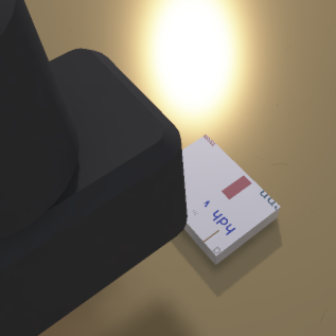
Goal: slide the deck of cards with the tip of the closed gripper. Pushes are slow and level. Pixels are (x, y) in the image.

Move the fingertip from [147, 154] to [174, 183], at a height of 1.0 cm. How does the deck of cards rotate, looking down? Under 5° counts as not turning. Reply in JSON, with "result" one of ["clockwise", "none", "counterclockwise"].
{"result": "counterclockwise"}
